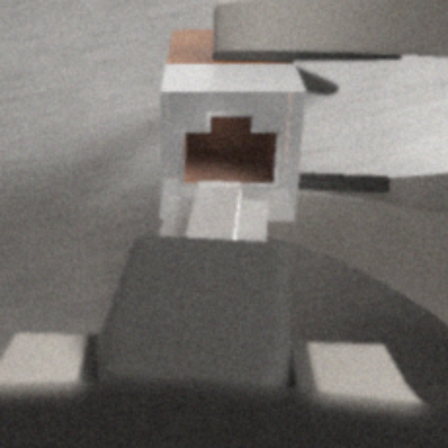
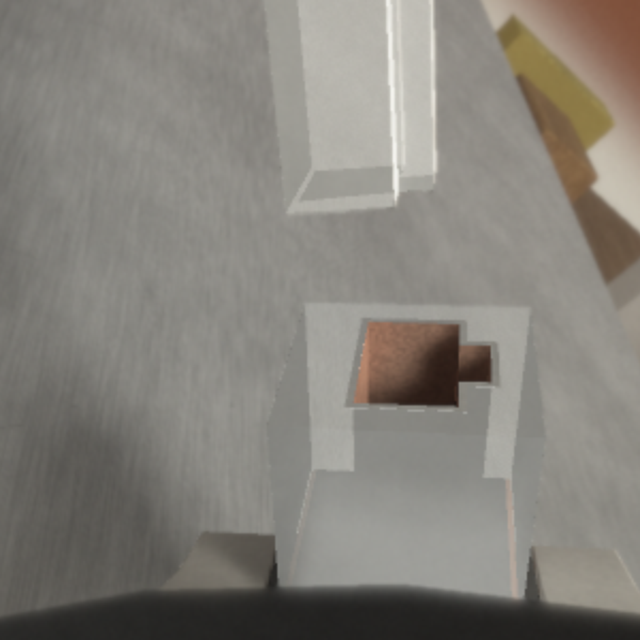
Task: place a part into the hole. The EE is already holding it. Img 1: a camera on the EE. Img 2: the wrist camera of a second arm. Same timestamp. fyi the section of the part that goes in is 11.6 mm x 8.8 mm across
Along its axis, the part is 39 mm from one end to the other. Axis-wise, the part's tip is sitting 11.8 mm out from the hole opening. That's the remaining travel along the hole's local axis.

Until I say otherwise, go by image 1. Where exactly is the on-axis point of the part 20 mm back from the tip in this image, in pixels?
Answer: (204, 307)

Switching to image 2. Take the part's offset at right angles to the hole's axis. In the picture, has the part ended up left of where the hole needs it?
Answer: Yes

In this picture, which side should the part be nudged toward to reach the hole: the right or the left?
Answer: It should be nudged toward the right.

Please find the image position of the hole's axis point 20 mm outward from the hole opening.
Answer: (419, 58)

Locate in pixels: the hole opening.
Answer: (410, 361)

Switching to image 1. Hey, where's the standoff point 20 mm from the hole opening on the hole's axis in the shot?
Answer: (233, 214)

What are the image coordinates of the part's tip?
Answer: (218, 222)

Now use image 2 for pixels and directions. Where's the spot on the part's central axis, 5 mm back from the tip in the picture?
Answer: (344, 107)

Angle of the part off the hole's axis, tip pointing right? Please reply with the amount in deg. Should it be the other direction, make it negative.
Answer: 3

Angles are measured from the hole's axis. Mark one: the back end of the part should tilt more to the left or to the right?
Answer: right

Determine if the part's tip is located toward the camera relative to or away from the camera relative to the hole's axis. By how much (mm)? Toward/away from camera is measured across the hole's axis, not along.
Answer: 1.8 mm away

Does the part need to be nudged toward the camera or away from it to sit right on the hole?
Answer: Toward it

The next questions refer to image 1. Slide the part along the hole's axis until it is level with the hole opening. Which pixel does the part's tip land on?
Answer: (217, 188)

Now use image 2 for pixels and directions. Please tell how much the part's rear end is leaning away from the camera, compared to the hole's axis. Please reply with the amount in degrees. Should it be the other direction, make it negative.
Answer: 5

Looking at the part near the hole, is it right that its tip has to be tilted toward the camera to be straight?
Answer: No

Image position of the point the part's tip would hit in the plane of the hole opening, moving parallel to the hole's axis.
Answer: (351, 349)

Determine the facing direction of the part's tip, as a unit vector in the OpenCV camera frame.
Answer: [0.10, 0.85, 0.52]

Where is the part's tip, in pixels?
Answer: (349, 188)

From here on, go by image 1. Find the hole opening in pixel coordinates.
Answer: (229, 158)

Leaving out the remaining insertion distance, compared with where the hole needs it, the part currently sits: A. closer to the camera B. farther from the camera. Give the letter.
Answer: B
